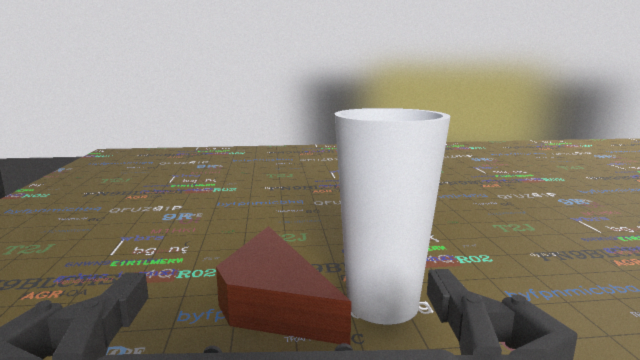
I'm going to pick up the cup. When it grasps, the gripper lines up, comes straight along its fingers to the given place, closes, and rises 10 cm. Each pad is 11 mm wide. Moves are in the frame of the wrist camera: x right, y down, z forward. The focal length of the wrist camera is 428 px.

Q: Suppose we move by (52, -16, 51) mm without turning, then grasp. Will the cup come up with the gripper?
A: No.

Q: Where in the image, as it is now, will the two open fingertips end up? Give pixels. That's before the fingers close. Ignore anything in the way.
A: (290, 230) and (503, 228)
